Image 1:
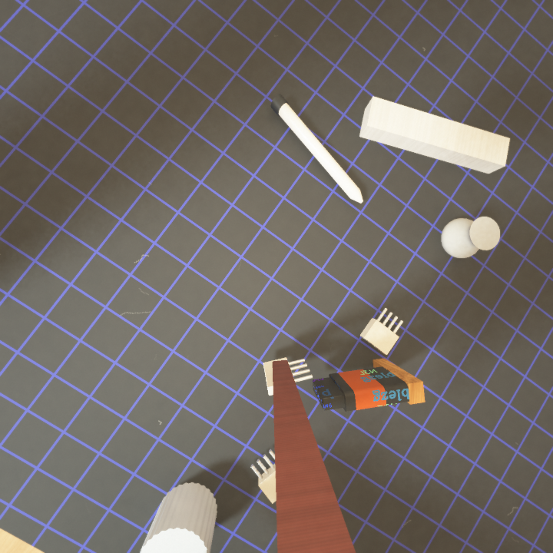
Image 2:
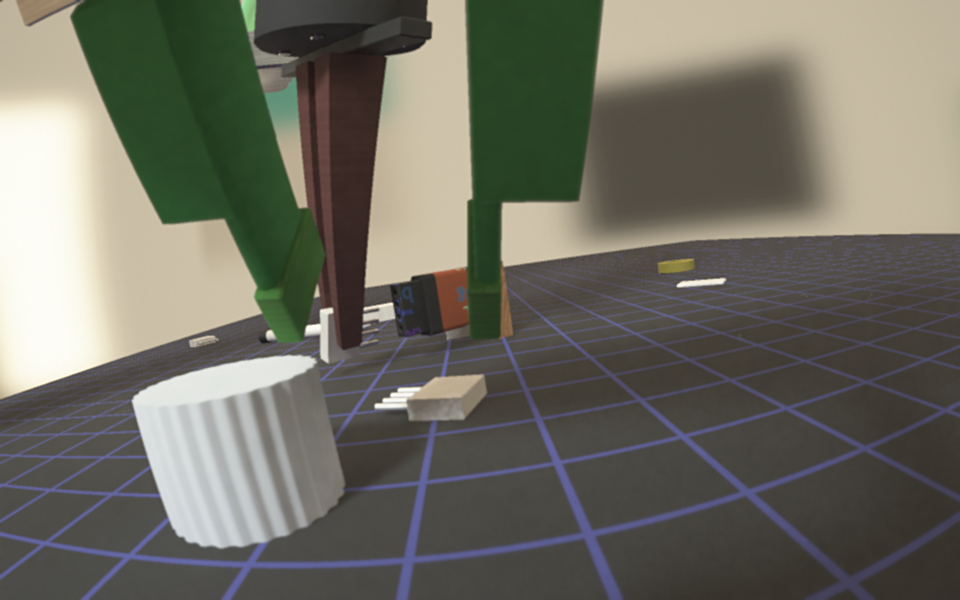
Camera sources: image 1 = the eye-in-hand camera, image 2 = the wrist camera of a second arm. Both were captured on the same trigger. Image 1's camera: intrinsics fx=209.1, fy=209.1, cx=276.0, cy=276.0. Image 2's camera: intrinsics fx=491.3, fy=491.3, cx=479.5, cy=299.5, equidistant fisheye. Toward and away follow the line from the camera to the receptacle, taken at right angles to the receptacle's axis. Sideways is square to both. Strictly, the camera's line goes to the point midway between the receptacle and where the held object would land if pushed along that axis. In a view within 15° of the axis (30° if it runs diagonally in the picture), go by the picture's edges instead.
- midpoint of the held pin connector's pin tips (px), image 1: [308, 367]
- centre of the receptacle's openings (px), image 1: [317, 393]
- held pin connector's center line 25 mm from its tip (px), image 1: [269, 377]
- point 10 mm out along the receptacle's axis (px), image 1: [301, 396]
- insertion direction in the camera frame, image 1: [0.99, -0.09, 0.10]
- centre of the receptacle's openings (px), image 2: [397, 311]
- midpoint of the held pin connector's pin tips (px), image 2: [377, 325]
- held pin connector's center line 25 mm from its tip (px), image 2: [328, 335]
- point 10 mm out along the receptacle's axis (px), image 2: [377, 315]
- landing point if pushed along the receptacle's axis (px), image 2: [383, 324]
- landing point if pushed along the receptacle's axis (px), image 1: [312, 367]

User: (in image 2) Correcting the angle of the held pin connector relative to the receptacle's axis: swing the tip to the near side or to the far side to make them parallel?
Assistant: near side

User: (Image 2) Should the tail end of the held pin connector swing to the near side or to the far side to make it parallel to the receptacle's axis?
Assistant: far side

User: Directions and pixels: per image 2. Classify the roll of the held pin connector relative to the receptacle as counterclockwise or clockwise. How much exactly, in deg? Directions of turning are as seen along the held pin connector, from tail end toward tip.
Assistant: clockwise, 17°

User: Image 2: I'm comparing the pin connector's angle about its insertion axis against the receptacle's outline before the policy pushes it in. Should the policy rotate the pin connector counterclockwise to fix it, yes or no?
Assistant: Yes.

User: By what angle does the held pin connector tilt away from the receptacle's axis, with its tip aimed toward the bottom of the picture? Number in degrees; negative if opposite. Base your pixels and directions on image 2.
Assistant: 1

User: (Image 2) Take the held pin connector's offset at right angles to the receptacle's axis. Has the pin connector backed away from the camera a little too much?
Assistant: Yes
